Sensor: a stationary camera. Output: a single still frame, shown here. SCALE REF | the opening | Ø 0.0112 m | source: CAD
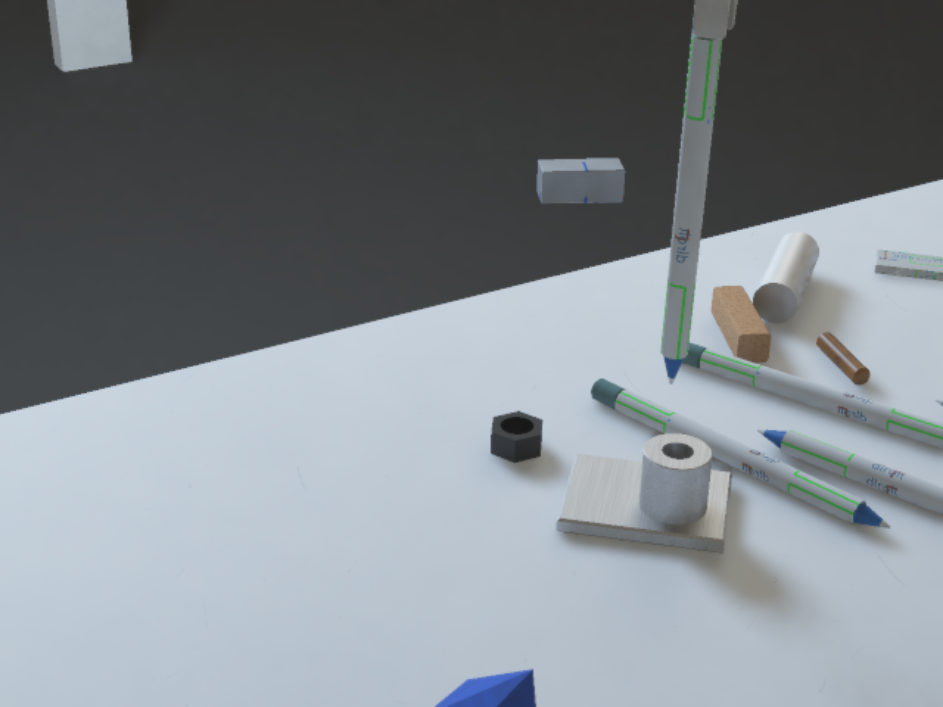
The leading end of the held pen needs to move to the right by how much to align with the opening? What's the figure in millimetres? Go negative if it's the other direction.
4.5
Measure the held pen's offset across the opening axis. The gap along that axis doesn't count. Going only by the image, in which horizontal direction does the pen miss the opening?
Leftward
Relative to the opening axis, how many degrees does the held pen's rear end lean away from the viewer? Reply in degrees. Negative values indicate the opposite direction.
-1
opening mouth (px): (677, 450)
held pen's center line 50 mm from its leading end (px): (684, 252)
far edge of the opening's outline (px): (678, 442)
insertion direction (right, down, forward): [-0.01, 0.88, 0.47]
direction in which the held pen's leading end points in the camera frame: [-0.02, 0.87, 0.49]
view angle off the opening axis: 58 degrees
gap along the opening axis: 26.1 mm
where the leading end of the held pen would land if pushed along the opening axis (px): (665, 448)
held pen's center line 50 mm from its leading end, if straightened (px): (682, 251)
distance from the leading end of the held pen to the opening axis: 4.5 mm
